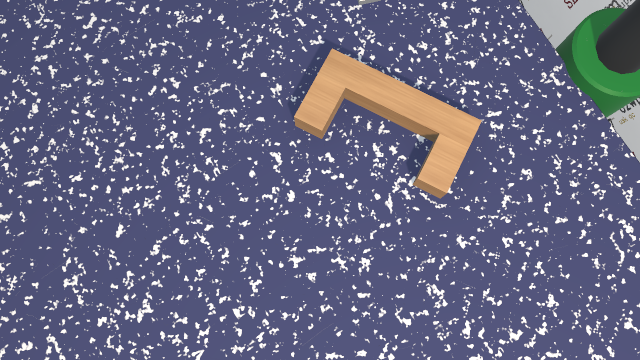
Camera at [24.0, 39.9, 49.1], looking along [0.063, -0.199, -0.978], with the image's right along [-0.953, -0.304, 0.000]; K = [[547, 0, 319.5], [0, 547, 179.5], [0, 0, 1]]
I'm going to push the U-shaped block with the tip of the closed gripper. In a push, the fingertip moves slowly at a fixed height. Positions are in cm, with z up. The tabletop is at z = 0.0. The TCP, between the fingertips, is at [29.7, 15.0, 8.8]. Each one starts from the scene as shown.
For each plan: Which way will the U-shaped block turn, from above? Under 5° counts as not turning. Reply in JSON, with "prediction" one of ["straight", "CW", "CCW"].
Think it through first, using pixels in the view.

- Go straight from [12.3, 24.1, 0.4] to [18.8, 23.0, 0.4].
Center of mass: [390, 115]
Path: [494, 169] to [428, 137]
The line of the push goes through the center of mass.
That leaves almost no lever to turn it.
Answer: {"prediction": "straight"}

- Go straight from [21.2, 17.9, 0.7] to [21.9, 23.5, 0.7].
Center of mass: [390, 115]
Path: [418, 79] to [395, 130]
Looking along the push, its line passes 1.0 cm left of the center of mass.
Pushing on the left turns it clockwise.
Answer: {"prediction": "CW"}

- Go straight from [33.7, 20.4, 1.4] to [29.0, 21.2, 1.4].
Center of mass: [390, 115]
Path: [284, 62] to [329, 84]
Looking along the push, its line passes 0.1 cm left of the center of mass.
That leaves almost no lever to turn it.
Answer: {"prediction": "straight"}

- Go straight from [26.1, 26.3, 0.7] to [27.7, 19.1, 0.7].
Center of mass: [390, 115]
Path: [343, 145] to [348, 71]
Looking along the push, its line passes 4.1 cm left of the center of mass.
Pushing on the left turns it clockwise.
Answer: {"prediction": "CW"}

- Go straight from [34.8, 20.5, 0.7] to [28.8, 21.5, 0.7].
Center of mass: [390, 115]
Path: [273, 62] to [330, 90]
Looking along the push, its line passes 0.2 cm right of the center of mass.
That leaves almost no lever to turn it.
Answer: {"prediction": "straight"}

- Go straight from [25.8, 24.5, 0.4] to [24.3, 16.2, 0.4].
Center of mass: [390, 115]
Path: [351, 129] to [392, 55]
Looking along the push, its line passes 2.6 cm left of the center of mass.
Pushing on the left turns it clockwise.
Answer: {"prediction": "CW"}
